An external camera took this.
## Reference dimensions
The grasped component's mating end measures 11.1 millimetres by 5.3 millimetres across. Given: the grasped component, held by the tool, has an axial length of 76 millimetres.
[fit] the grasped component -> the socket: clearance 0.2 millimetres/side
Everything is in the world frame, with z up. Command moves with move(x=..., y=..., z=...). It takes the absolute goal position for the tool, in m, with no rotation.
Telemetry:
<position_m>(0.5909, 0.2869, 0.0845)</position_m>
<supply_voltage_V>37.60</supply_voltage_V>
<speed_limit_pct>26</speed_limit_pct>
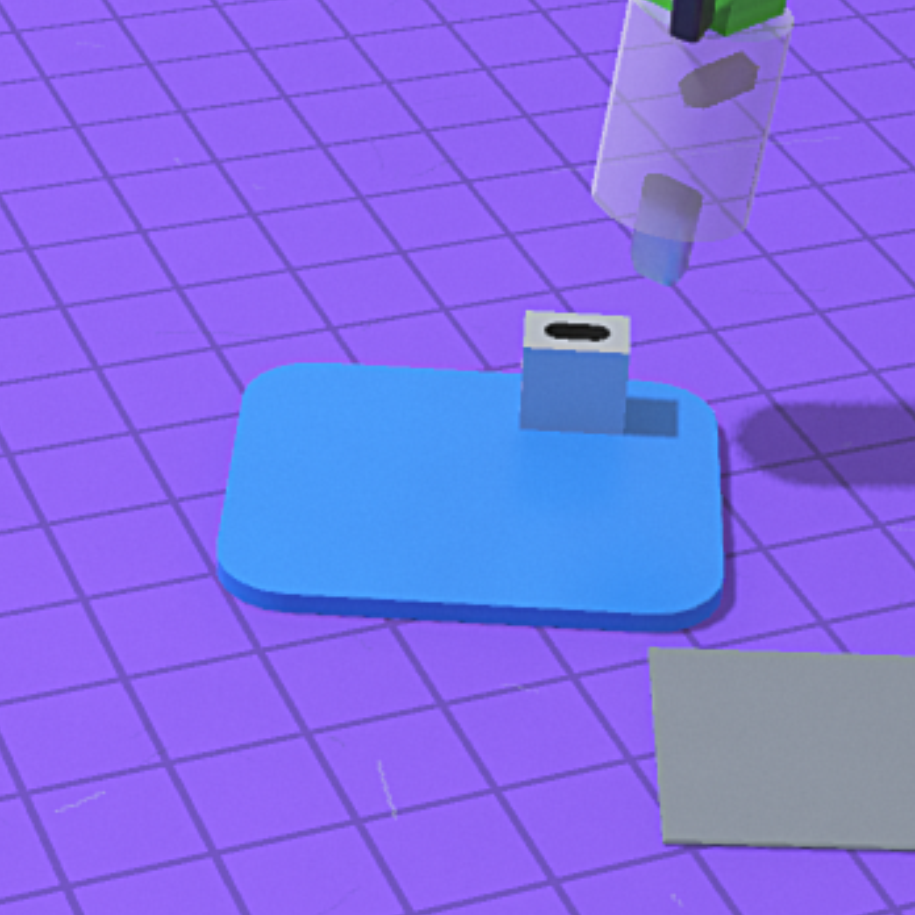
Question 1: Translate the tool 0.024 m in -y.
move(x=0.5909, y=0.2629, z=0.0845)

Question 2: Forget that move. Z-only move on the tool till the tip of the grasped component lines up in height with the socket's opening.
move(x=0.5909, y=0.2869, z=0.0723)
